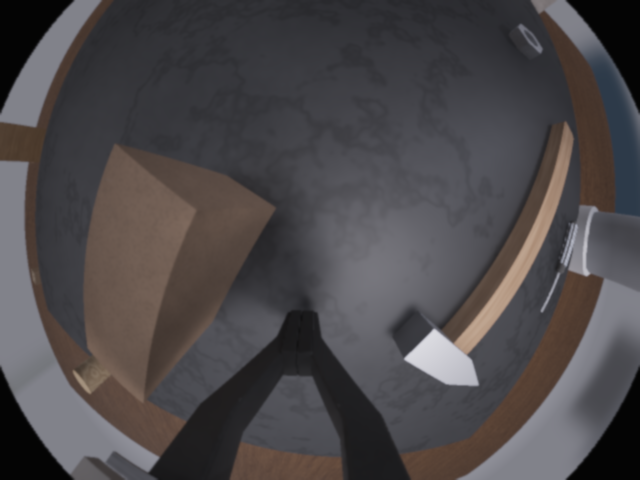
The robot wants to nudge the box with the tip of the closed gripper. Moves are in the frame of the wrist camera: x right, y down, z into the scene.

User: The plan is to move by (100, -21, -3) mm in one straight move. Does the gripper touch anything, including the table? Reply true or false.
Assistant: false

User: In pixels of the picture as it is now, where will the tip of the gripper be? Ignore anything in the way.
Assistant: (459, 281)

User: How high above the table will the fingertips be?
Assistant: 10 mm
